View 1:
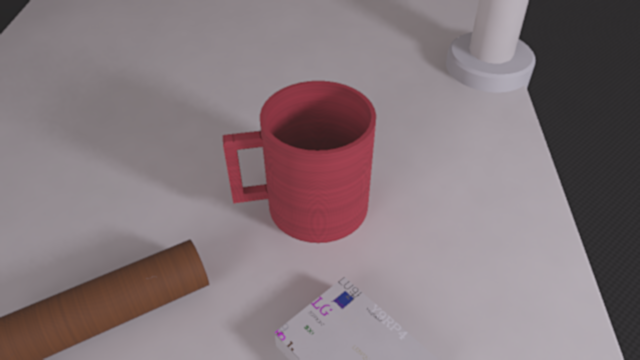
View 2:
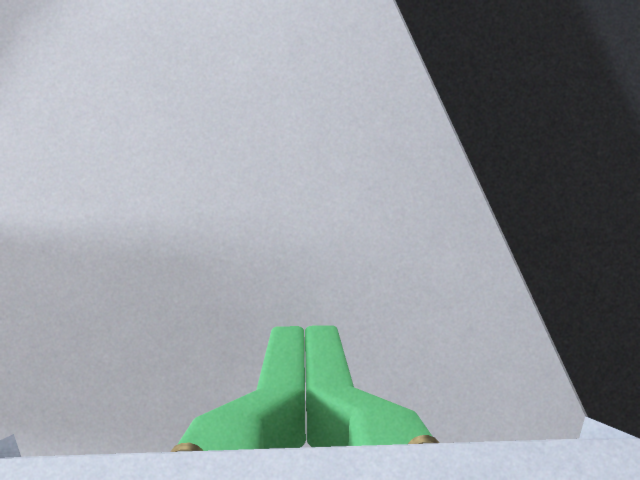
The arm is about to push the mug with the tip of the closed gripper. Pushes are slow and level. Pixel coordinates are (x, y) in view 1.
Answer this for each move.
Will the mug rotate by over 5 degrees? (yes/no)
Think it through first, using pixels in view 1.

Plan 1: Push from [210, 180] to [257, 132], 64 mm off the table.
Center of mass: [310, 170]
Looking along the push, its line passes 43 mm left of the center of mass.
Pushing on the left turns it clockwise.
Answer: yes
